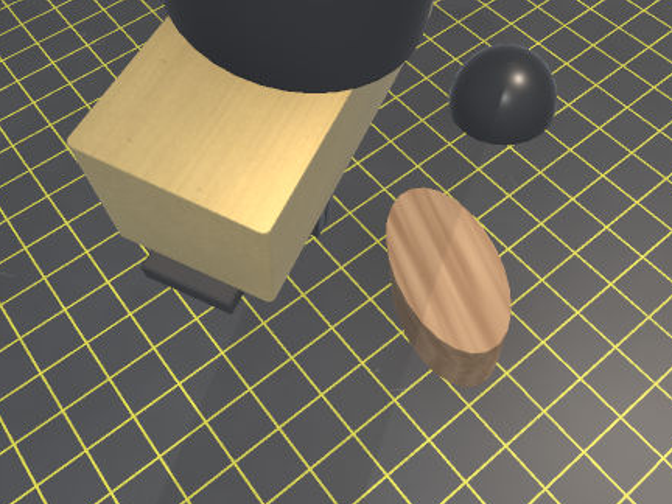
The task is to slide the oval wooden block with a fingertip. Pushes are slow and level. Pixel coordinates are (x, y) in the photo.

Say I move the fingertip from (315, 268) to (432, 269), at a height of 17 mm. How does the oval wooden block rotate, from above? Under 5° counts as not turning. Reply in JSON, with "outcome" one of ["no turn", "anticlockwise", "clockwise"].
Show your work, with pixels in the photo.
In the photo, it goes mostly right.
The center of mass is at (444, 288).
The push's line passes above the center of mass.
Pushing right, above the center of mass, turns it clockwise.
Answer: {"outcome": "clockwise"}
